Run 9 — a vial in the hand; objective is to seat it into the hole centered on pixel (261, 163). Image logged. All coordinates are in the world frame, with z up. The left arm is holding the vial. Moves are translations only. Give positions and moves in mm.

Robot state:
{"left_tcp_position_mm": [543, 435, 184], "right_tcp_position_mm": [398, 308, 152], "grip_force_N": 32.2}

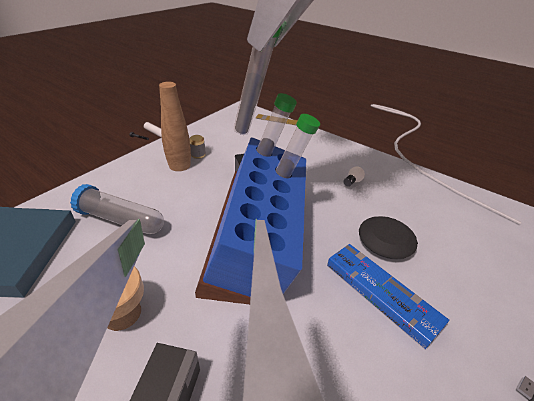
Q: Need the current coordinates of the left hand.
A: [543, 435, 184]
